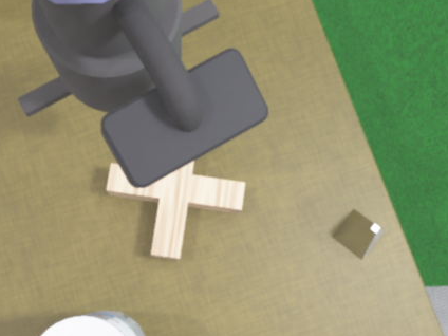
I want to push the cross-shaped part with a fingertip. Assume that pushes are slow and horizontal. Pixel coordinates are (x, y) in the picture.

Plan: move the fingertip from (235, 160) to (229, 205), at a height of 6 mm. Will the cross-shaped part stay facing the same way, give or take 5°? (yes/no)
no
